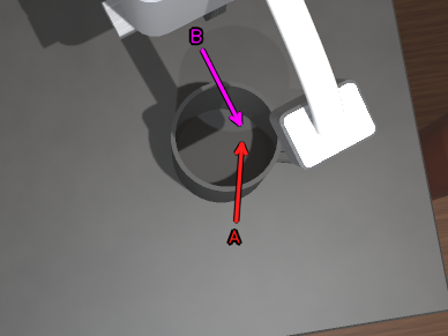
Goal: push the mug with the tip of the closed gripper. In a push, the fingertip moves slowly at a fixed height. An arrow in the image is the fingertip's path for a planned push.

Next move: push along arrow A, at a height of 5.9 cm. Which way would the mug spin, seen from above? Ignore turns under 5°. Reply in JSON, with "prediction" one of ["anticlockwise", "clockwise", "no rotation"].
{"prediction": "anticlockwise"}
